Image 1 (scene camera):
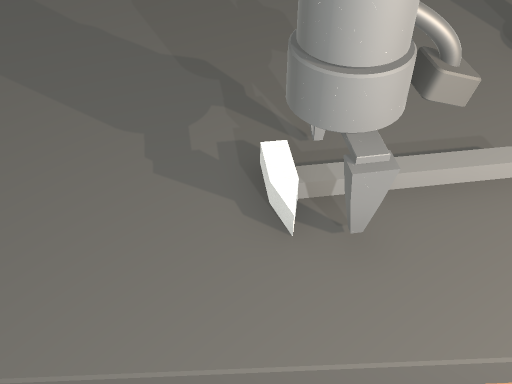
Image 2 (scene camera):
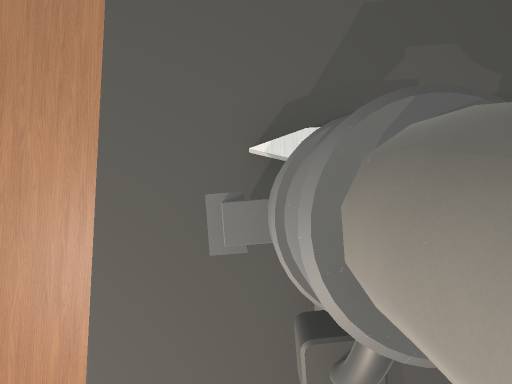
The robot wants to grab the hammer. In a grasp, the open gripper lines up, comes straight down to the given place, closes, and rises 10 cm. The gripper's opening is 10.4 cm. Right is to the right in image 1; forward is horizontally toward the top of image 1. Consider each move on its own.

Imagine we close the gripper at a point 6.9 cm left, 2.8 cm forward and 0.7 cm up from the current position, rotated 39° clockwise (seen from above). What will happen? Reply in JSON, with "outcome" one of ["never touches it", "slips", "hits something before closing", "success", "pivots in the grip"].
{"outcome": "never touches it"}

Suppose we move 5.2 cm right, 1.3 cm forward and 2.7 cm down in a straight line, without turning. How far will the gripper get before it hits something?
About 1.6 cm

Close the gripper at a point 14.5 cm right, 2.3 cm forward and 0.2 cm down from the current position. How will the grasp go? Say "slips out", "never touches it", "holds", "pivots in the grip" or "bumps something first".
pivots in the grip
